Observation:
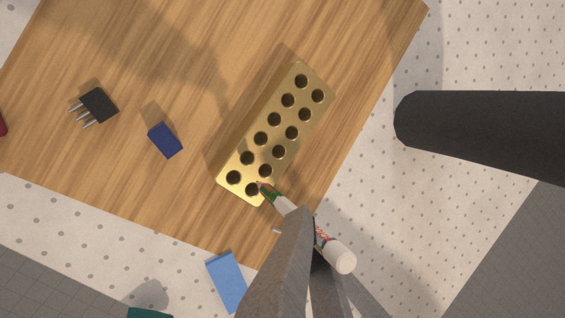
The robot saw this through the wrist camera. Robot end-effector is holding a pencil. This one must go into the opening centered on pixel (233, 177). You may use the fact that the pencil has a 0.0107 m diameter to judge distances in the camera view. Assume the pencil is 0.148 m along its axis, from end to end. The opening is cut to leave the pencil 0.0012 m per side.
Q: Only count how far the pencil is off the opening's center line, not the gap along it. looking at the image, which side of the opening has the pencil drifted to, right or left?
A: right
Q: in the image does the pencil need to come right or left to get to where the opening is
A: left
